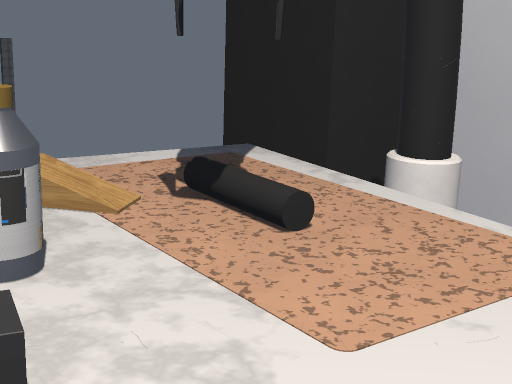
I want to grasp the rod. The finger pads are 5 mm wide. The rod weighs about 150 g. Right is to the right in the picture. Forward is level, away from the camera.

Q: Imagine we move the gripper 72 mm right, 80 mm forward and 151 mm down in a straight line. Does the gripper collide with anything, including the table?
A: Yes.
